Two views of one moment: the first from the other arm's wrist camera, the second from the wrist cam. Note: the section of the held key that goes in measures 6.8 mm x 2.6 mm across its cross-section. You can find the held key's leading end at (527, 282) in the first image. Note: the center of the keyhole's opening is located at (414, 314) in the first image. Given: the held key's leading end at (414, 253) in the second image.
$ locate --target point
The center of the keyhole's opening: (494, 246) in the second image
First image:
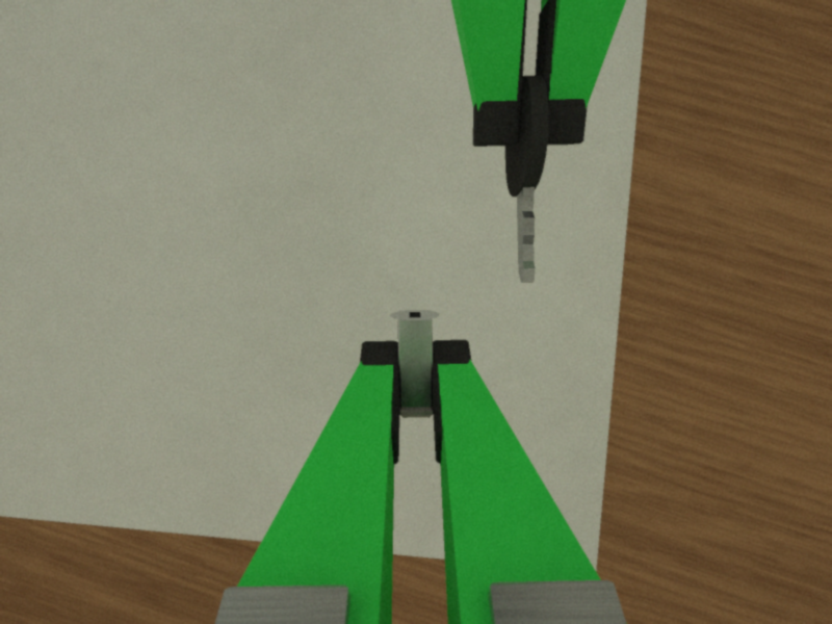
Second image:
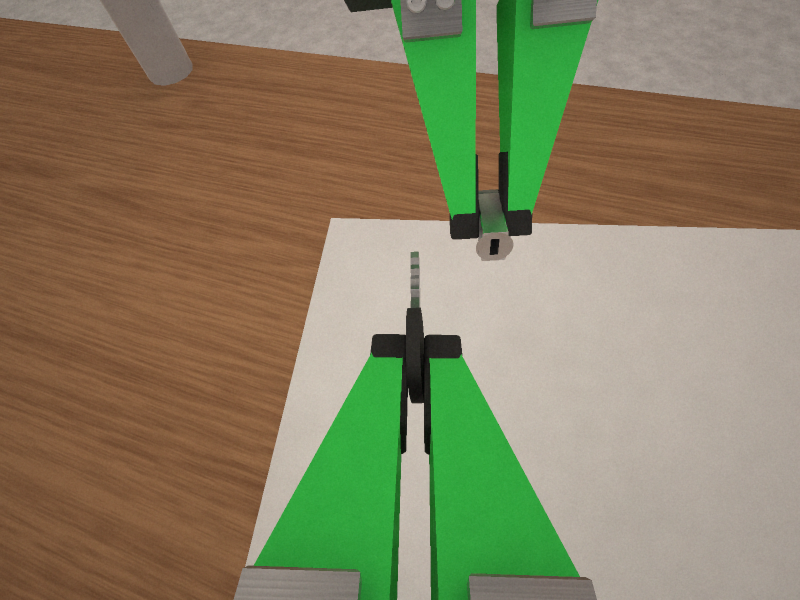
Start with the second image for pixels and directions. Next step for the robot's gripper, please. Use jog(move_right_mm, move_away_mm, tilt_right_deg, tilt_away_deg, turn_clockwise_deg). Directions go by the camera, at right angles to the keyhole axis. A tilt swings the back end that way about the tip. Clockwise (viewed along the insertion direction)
jog(26.5, 9.2, 1, -14, 0)
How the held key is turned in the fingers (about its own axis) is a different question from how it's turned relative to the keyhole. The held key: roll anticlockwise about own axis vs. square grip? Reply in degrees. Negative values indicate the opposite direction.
4.5
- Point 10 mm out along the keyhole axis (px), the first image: (414, 276)
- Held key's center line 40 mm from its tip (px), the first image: (523, 118)
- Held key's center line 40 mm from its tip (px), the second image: (416, 372)
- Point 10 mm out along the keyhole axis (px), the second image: (498, 266)
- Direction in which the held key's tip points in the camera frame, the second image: [0.00, -0.89, 0.46]
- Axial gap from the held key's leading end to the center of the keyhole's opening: 9 mm
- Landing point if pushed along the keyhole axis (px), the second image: (414, 235)
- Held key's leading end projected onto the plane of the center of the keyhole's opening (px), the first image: (526, 319)
